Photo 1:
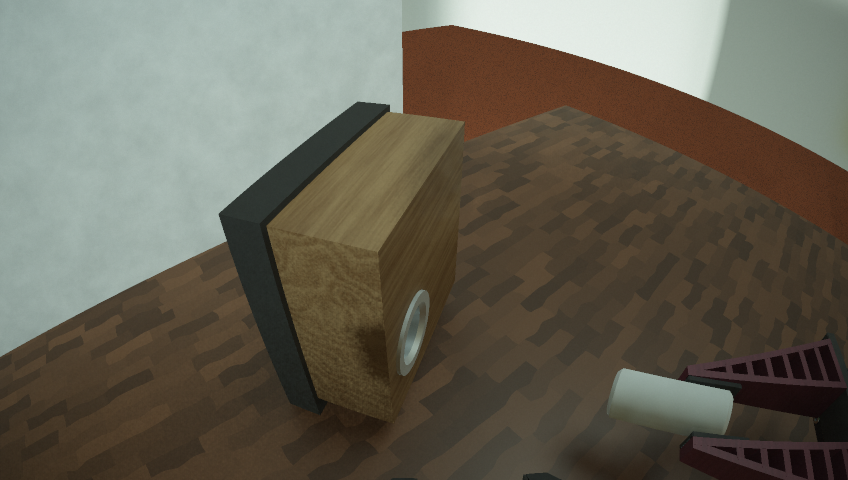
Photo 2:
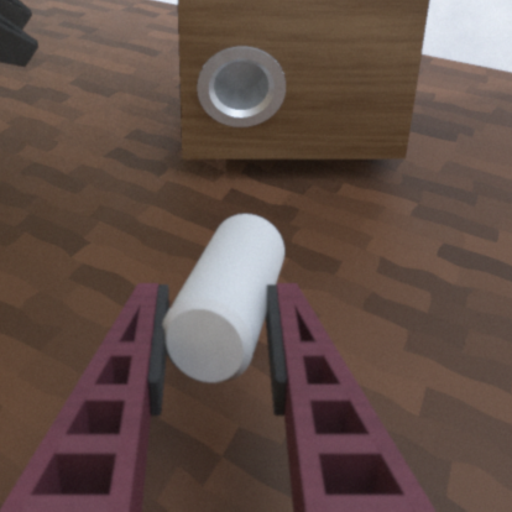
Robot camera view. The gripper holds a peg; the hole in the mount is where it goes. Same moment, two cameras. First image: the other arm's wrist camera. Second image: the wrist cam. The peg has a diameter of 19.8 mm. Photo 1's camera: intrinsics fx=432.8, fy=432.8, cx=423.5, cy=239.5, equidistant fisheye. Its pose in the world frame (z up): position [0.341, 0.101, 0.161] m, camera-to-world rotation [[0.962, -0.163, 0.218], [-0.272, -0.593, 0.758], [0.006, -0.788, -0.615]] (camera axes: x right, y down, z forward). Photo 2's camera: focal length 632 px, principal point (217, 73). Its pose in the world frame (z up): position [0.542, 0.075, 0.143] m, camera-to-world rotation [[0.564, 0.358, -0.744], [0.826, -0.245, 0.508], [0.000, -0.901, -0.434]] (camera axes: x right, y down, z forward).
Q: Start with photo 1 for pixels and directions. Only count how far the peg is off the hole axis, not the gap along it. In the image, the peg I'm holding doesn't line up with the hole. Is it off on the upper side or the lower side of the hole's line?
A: lower
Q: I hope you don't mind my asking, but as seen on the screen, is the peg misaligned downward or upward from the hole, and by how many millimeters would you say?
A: Downward, 5.0 mm
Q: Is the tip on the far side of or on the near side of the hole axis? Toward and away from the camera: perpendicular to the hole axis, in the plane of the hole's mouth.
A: far side
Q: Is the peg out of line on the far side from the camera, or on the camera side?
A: On the far side from the camera, 6.1 mm.
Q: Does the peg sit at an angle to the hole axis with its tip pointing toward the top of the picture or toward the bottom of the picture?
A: up
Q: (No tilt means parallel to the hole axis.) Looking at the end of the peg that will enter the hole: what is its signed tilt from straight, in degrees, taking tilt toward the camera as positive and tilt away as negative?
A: -20°
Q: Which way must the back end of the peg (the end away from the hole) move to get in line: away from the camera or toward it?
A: Away from the camera
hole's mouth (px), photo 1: (415, 333)
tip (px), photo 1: (612, 391)
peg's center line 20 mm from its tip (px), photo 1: (661, 403)
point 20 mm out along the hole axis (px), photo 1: (466, 346)
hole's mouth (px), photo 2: (241, 88)
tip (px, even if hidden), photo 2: (249, 245)
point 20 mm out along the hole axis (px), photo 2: (243, 114)
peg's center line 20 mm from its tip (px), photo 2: (233, 281)
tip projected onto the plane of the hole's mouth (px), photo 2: (240, 106)
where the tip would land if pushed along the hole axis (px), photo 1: (415, 346)
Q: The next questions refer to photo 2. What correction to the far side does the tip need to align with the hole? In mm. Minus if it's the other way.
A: -7.8
